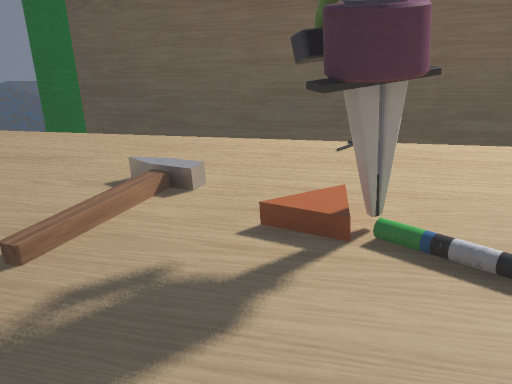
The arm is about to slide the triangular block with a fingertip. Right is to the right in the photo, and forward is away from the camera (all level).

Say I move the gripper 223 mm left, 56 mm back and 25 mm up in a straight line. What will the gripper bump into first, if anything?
The triangular block
